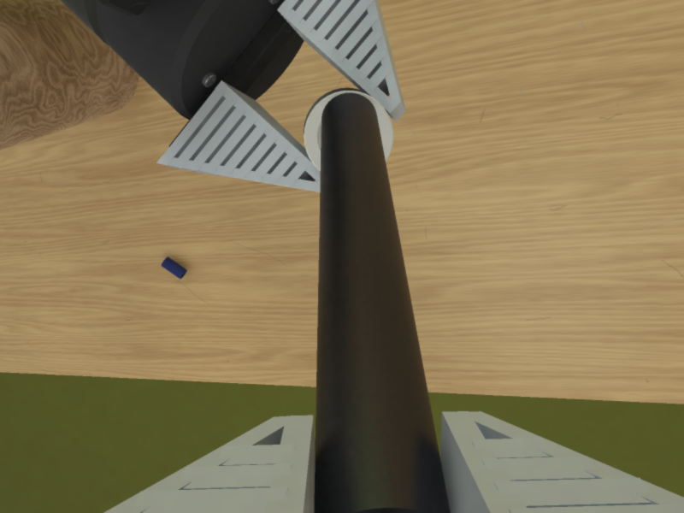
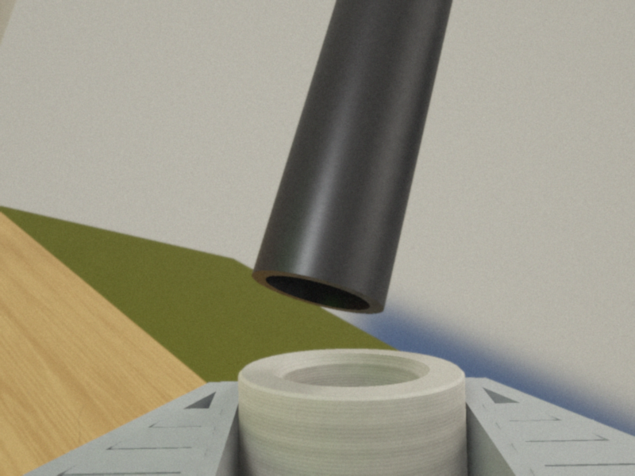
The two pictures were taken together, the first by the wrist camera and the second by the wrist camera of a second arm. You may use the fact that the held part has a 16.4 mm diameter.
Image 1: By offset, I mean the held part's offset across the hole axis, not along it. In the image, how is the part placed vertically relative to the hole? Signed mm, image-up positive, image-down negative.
+5.5 mm
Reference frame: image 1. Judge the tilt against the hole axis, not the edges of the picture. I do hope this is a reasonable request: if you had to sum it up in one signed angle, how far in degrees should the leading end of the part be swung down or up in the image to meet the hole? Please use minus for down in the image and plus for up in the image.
-21°
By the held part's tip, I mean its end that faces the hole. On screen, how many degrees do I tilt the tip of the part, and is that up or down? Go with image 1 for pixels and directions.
21°, down
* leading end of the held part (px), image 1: x=349, y=120
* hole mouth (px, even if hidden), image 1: x=348, y=137
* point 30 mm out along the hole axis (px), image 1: x=351, y=144
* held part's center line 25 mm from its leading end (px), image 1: x=352, y=159
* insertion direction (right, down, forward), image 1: [-0.01, -0.27, 0.96]
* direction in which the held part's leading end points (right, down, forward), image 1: [-0.02, -0.60, 0.80]
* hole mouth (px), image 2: x=350, y=367
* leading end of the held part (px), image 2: x=317, y=293
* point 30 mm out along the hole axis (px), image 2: x=346, y=134
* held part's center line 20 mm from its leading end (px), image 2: x=355, y=149
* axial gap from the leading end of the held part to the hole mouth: 9.7 mm
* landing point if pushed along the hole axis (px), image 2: x=318, y=374
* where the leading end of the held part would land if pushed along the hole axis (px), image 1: x=348, y=119
